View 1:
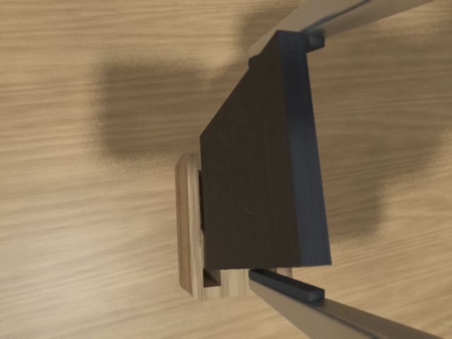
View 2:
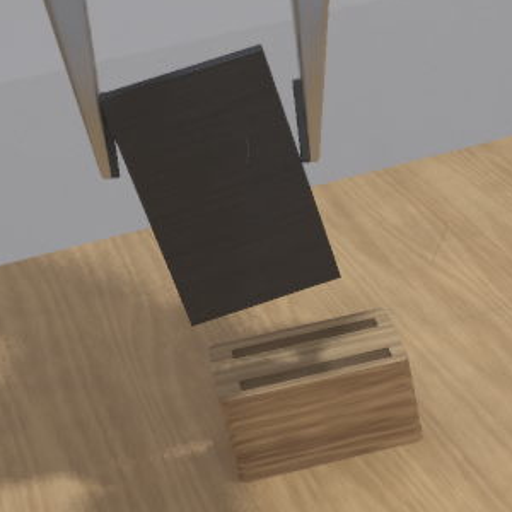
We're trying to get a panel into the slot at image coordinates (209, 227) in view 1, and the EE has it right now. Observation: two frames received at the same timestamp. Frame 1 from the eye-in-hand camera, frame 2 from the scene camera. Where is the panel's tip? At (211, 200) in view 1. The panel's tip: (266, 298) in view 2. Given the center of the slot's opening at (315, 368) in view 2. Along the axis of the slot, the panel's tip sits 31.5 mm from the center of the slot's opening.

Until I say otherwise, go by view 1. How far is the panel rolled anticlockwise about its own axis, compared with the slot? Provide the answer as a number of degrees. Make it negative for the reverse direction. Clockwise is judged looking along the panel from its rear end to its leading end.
-1
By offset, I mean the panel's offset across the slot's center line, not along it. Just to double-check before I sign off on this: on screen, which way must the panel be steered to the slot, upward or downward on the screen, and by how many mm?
Downward, 10 mm
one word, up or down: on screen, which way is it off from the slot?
up
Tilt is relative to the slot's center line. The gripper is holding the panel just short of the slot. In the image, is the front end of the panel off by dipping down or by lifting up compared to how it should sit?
down
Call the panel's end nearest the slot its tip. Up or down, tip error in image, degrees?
Down 7°
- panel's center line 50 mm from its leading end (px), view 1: (258, 170)
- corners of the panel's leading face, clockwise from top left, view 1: (199, 136), (215, 136), (224, 268), (206, 270)
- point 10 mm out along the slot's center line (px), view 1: (215, 227)
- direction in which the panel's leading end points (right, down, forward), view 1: [-0.28, 0.23, 0.93]
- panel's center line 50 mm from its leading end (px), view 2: (211, 154)
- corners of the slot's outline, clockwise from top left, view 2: (238, 381), (388, 347), (392, 356), (241, 391)
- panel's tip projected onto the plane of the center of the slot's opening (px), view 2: (286, 384)
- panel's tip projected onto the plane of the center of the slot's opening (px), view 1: (193, 203)
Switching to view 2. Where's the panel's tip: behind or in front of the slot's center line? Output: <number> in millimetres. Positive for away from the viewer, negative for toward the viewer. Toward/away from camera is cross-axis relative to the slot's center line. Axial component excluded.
-7
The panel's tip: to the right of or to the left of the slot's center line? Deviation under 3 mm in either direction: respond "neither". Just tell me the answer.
left
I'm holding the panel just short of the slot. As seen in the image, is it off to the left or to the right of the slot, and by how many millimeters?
To the left, 11 mm
